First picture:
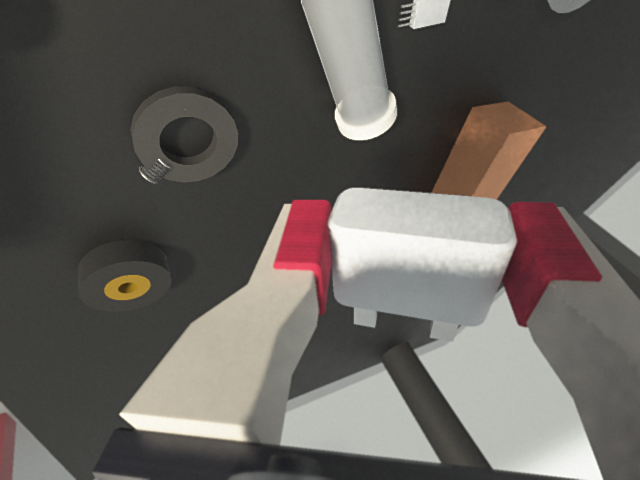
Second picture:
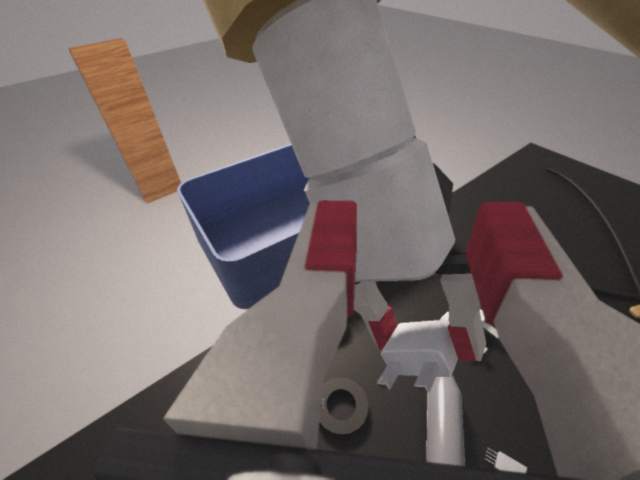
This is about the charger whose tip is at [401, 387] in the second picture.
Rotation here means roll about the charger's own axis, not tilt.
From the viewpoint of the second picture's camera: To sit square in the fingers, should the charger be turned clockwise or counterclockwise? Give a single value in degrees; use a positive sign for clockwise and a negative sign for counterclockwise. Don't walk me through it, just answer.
9
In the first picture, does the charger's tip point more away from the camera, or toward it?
away
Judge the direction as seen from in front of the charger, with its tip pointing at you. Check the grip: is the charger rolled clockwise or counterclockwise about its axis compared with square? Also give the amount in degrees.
counterclockwise, 9°
